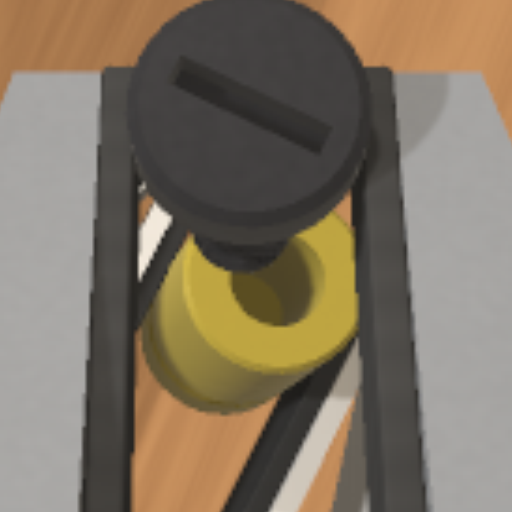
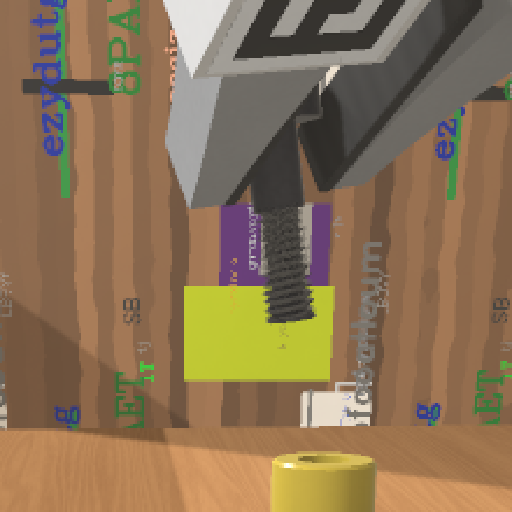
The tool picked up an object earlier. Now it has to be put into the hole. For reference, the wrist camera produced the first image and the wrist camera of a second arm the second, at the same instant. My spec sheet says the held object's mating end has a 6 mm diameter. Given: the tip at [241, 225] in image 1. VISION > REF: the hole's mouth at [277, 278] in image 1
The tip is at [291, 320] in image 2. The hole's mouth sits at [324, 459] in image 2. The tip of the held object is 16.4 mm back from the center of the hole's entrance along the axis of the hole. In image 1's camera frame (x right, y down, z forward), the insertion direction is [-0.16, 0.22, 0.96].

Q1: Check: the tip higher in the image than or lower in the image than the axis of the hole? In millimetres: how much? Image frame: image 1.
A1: 0.2 mm lower
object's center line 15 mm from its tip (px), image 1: [245, 159]
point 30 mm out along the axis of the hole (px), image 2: [333, 196]
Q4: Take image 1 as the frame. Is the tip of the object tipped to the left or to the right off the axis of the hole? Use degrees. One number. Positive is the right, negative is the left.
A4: 9.2
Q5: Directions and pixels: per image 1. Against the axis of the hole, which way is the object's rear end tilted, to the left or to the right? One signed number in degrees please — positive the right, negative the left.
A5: -9.2
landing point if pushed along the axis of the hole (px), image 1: [197, 279]
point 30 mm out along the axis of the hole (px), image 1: [389, 169]
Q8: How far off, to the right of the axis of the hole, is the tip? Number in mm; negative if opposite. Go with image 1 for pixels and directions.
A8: -5.4
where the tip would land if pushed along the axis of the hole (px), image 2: [287, 462]
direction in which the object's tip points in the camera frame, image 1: [0.00, 0.22, 0.97]
